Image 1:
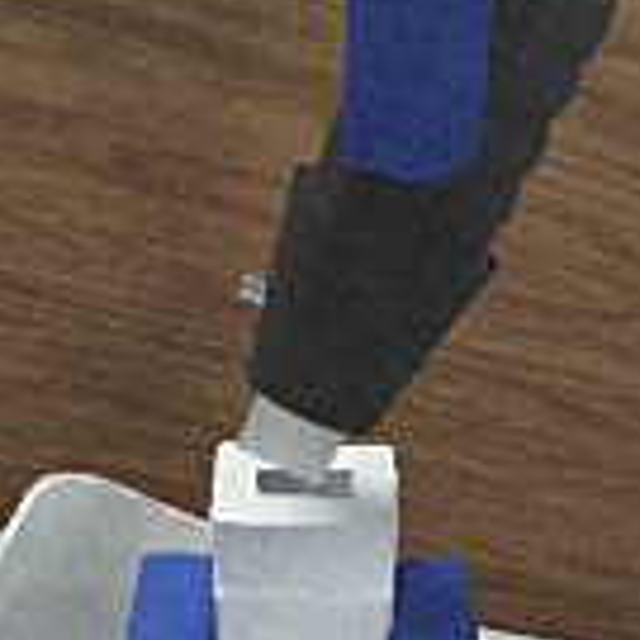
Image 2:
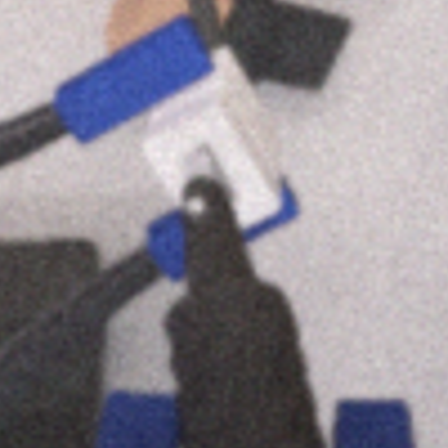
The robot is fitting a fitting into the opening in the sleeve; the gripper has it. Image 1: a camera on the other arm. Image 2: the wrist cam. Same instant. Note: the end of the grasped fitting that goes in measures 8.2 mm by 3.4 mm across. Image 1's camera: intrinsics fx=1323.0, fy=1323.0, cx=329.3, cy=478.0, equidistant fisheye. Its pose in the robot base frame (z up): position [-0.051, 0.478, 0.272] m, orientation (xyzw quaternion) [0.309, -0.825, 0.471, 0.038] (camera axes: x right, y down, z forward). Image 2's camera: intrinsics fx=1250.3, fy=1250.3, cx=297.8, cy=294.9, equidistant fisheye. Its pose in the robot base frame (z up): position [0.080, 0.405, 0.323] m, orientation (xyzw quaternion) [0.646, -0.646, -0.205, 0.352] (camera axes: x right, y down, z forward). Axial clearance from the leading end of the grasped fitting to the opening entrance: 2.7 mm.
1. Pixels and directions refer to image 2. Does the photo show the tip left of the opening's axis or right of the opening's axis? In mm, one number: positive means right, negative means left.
-1.2
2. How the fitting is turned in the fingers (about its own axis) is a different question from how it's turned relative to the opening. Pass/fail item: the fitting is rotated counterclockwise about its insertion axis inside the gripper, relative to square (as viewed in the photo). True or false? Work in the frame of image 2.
True
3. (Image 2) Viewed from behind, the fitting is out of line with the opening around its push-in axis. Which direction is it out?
Clockwise
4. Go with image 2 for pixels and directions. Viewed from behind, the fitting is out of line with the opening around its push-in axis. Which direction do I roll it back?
Counterclockwise
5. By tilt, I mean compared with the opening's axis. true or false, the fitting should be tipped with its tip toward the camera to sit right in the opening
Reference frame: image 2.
false
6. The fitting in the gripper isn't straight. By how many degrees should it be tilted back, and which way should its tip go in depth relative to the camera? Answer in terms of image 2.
17°, tip away from the camera
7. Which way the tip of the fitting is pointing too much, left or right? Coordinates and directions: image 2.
It points too much to the left.
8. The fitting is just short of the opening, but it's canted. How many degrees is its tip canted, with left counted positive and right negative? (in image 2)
+12°
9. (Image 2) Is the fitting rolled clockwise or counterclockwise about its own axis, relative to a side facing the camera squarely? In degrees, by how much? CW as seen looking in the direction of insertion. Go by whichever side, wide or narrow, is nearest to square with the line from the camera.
9 degrees counterclockwise
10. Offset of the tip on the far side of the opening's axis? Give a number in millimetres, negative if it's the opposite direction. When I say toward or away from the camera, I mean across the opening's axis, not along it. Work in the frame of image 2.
-1.7
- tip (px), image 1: (281, 457)
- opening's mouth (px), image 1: (305, 482)
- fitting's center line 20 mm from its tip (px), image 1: (370, 272)
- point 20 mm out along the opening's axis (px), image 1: (308, 287)
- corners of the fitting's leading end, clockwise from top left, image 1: (246, 430), (325, 466), (318, 486), (237, 448)
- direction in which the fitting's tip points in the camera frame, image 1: [-0.37, 0.73, 0.57]
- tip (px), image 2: (202, 173)
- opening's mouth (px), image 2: (211, 177)
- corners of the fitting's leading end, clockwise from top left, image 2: (180, 155), (205, 147), (223, 190), (199, 198)
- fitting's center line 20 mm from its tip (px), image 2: (225, 293)
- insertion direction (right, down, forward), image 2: [-0.01, -0.51, 0.86]
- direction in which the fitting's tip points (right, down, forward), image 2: [-0.18, -0.74, 0.65]
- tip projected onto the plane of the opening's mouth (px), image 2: (203, 164)
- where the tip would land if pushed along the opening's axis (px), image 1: (281, 481)
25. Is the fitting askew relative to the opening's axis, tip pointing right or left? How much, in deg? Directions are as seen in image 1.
21 degrees left
